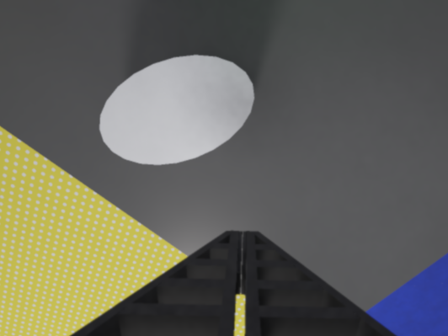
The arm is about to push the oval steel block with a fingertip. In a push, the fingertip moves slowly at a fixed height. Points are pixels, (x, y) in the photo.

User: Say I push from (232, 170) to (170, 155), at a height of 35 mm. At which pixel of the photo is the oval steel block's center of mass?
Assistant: (182, 110)

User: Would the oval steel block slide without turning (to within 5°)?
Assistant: No.
